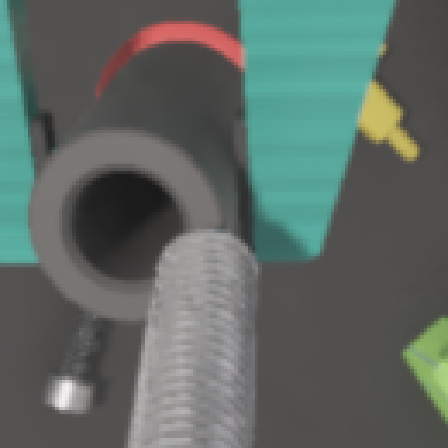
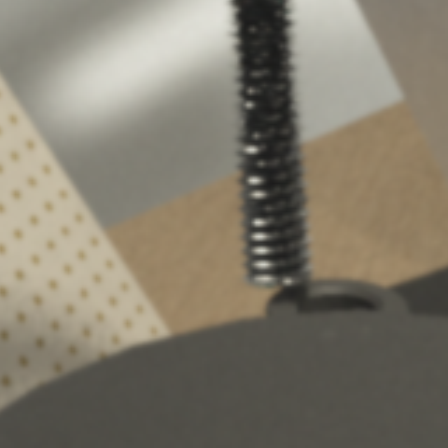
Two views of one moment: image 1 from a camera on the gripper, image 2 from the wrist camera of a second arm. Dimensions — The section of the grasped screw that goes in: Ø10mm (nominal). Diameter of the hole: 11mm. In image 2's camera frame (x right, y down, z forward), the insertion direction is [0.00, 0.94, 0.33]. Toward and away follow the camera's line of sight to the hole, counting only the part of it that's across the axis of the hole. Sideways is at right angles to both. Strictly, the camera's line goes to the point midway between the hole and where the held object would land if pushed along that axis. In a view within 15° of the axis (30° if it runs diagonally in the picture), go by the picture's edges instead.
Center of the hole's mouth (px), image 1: (125, 230)
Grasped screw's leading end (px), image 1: (208, 274)
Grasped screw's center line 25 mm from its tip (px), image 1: (193, 419)
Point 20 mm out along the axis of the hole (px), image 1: (84, 307)
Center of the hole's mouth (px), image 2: (336, 303)
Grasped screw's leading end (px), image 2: (278, 279)
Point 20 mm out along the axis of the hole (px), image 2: (338, 158)
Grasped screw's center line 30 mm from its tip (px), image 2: (264, 58)
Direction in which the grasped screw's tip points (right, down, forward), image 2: [0.06, 0.98, 0.19]
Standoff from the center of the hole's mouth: 2 mm
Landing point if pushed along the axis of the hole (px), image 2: (278, 292)
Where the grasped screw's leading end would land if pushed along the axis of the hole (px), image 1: (210, 267)
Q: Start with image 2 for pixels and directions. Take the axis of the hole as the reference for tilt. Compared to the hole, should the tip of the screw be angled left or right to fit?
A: Left.
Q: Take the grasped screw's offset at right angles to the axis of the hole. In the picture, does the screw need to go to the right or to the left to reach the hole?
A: It needs to go to the right.
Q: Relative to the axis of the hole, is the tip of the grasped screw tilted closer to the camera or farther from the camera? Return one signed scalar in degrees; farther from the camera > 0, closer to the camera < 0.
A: -8
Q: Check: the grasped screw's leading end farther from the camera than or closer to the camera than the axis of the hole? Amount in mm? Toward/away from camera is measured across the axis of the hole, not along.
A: Farther, 4 mm
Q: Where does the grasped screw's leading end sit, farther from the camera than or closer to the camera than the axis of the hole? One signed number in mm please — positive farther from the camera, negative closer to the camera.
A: 4
